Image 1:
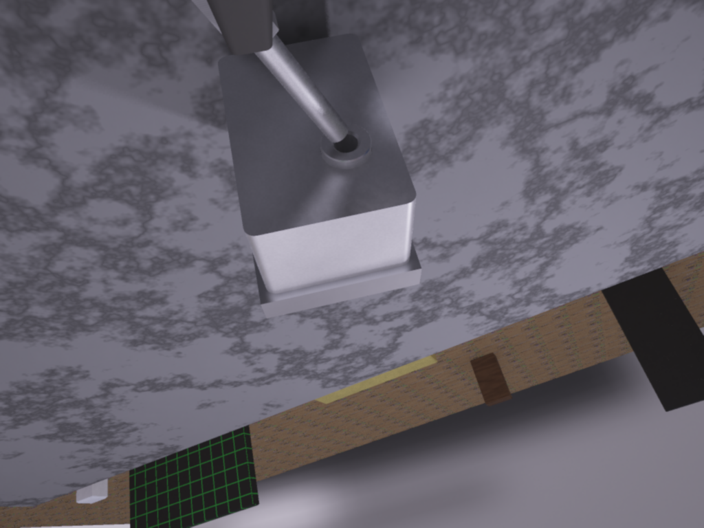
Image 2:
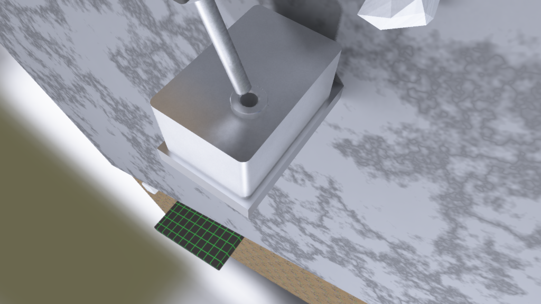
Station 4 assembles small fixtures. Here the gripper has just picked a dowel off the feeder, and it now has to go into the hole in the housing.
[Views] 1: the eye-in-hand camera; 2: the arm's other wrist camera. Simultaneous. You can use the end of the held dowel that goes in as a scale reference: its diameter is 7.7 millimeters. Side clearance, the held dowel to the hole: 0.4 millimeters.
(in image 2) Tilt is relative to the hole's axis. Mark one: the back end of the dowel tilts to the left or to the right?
left
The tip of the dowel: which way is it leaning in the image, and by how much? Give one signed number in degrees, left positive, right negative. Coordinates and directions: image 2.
-19°
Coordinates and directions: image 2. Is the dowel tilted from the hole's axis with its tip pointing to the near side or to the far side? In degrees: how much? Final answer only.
near side, 17 deg
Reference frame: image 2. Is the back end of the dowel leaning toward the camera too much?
No
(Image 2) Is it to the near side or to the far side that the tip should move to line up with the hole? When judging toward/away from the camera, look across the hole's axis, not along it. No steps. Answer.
near side
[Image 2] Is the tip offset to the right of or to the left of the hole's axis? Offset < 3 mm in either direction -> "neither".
neither
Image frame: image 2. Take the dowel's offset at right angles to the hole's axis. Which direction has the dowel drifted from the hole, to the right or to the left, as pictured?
It has drifted to the left.
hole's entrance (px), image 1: (345,141)
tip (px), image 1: (339,134)
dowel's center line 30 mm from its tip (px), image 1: (290,75)
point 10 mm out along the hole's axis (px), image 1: (344,120)
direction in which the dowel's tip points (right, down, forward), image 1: [0.45, 0.38, 0.81]
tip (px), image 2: (244,90)
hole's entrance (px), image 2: (249,98)
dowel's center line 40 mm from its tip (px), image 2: (207,9)
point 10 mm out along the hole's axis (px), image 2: (248,84)
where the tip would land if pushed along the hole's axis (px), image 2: (244,97)
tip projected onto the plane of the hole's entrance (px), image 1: (340,144)
